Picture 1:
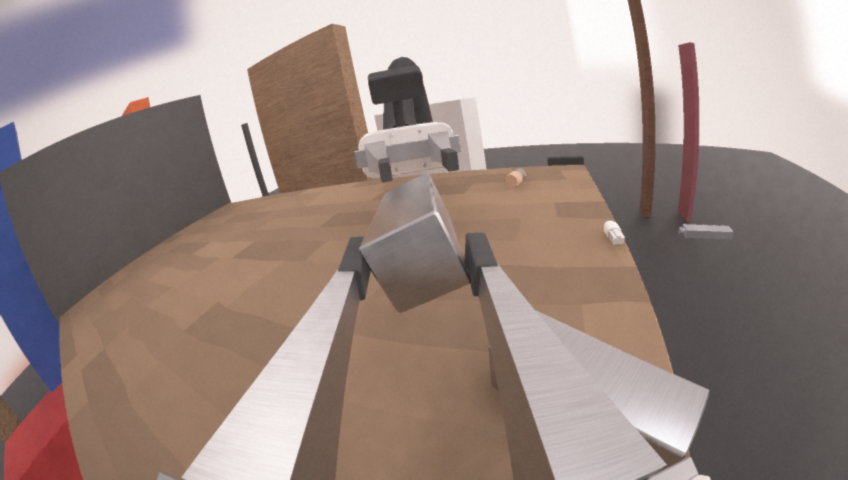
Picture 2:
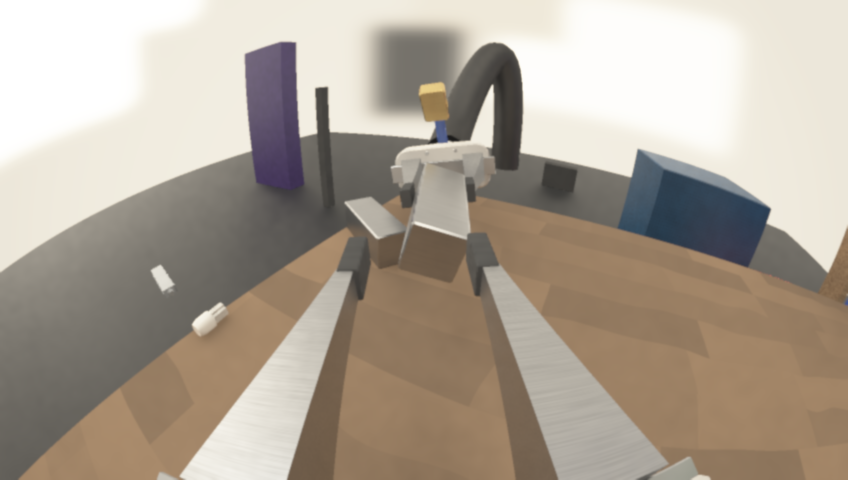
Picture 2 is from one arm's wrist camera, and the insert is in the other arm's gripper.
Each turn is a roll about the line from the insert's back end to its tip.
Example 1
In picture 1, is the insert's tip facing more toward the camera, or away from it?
away
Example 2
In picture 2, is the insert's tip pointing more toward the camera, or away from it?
toward
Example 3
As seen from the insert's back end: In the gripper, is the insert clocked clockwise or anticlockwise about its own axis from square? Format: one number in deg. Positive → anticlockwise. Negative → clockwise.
25
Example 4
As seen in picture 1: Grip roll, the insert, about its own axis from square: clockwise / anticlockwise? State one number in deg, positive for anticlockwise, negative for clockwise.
25
